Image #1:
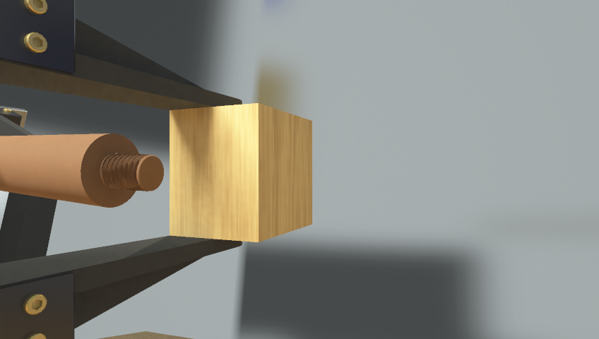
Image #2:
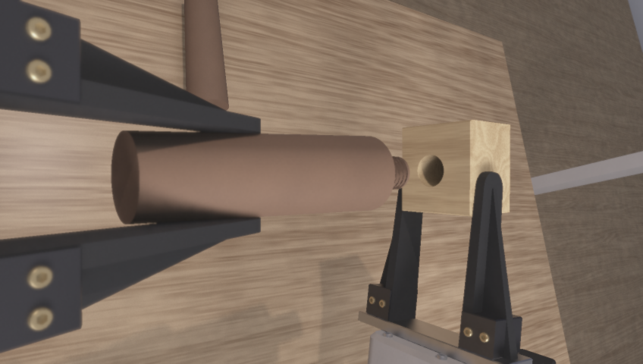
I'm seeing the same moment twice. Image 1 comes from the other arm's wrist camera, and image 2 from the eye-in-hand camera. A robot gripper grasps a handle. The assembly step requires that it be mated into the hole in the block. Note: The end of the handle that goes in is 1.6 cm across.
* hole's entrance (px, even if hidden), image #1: [206, 177]
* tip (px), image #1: [152, 173]
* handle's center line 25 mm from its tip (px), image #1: [108, 170]
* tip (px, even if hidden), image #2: [397, 172]
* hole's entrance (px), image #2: [430, 170]
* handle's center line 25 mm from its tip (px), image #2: [360, 173]
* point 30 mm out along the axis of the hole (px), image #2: [390, 170]
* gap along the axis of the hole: 27.4 mm
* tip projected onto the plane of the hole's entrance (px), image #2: [433, 172]
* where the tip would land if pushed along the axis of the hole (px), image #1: [205, 173]

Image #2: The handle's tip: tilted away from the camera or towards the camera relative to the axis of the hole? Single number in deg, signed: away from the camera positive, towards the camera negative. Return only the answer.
3

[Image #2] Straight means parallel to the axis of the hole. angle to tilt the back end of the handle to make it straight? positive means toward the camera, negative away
-3°

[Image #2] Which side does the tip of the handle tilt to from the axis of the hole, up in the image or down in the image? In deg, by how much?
1° up

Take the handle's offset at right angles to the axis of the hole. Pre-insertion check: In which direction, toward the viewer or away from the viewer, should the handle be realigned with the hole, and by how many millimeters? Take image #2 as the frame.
Away from the viewer, 1.9 mm
